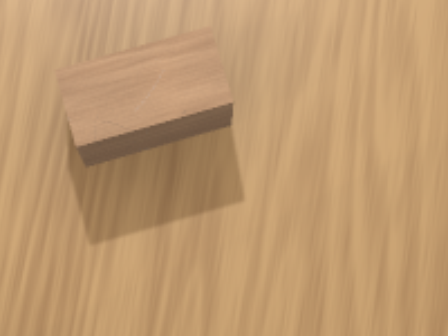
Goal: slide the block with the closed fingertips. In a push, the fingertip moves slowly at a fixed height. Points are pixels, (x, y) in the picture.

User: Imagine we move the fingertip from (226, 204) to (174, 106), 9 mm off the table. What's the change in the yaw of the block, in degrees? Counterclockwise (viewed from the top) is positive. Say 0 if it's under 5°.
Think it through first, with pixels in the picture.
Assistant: In the picture, it goes mostly up.
The center of mass is at (146, 98). Projected to the push's height, it's at (147, 103).
The push's line passes right of the center of mass.
Pushing up, right of the center of mass, turns it counterclockwise.
Answer: 20
